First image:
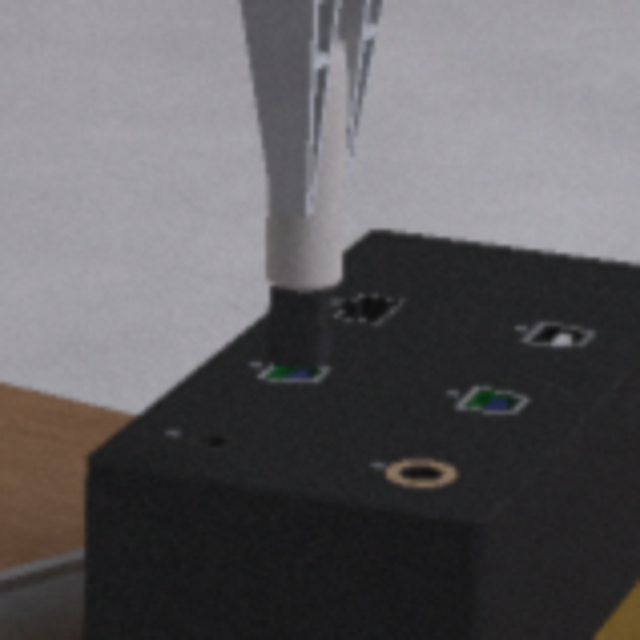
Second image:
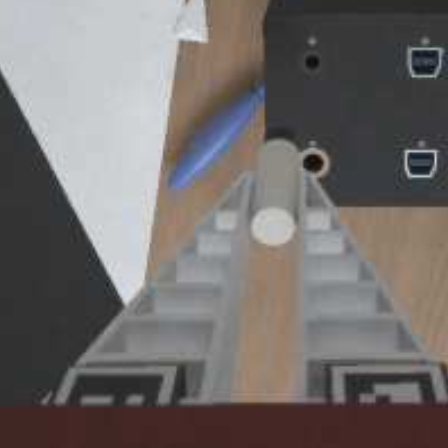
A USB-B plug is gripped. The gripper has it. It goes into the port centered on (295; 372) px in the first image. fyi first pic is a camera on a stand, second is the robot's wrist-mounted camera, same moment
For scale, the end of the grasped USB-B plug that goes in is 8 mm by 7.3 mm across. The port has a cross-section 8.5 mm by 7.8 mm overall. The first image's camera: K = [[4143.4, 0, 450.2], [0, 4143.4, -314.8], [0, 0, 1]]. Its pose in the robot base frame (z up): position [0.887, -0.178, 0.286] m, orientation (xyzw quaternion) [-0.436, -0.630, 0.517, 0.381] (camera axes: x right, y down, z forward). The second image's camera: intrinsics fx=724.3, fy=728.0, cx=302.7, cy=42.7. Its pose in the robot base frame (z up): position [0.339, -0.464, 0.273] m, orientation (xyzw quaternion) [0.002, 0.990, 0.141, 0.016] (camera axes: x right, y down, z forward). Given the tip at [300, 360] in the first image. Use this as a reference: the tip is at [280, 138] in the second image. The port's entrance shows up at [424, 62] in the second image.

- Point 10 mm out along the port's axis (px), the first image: [297, 310]
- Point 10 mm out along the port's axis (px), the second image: [429, 73]
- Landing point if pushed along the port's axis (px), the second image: [283, 115]
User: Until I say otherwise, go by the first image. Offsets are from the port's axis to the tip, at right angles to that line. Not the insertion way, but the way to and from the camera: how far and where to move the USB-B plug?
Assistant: 45.2 mm farther from the camera
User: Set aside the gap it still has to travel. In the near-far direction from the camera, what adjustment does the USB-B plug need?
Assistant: Move it farther from the camera.
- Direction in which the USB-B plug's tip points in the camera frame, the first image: [-0.04, 0.99, 0.15]
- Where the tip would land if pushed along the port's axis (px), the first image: [297, 477]
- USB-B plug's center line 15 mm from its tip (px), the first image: [303, 260]
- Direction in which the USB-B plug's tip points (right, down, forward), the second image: [0.00, -0.28, 0.96]
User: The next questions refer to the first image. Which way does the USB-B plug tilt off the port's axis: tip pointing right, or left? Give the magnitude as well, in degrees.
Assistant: Left, 1 deg
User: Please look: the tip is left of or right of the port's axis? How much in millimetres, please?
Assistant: Right, 0.7 mm
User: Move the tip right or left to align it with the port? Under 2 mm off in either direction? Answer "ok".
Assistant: ok
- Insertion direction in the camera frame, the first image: [-0.03, 0.98, 0.17]
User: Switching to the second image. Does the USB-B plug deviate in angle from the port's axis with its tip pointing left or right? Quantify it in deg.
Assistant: Left, 2 deg
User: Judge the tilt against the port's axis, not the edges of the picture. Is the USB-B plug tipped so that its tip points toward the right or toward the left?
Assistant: Its tip points toward the left.
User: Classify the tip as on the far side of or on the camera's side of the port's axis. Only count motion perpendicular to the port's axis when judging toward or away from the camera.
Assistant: Far side
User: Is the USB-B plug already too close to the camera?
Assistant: No
